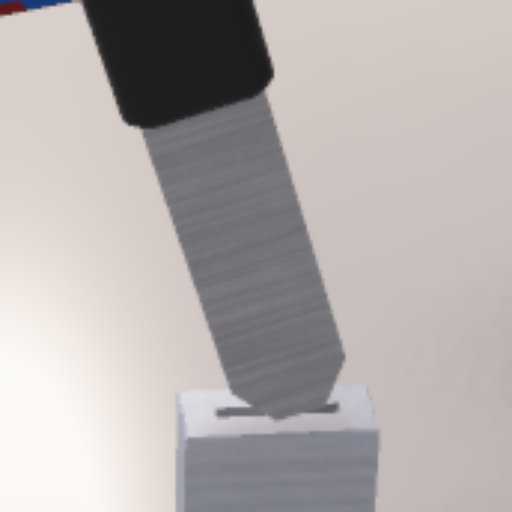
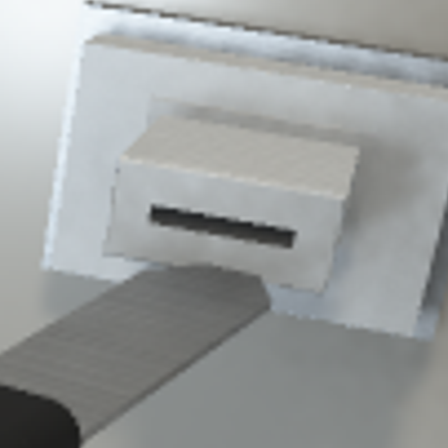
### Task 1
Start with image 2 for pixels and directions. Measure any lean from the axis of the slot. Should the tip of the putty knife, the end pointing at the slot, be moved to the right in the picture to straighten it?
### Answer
No
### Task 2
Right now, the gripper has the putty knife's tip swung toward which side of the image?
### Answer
Right
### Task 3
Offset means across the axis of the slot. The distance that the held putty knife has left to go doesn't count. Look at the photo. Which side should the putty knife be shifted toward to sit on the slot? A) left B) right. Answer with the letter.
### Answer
A
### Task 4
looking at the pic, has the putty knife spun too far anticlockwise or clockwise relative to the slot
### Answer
anticlockwise
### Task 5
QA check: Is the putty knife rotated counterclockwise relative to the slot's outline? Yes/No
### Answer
Yes
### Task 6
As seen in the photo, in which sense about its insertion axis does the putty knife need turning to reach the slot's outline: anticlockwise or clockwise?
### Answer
clockwise
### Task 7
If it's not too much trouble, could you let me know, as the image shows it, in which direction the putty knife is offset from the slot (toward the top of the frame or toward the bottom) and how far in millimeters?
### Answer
Toward the bottom of the frame, 5 mm
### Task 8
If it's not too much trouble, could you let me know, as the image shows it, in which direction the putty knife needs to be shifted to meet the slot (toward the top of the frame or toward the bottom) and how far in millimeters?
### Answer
Toward the top of the frame, 5 mm
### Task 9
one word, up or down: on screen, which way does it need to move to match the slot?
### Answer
up
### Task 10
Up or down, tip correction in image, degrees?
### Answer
Down 3.6°
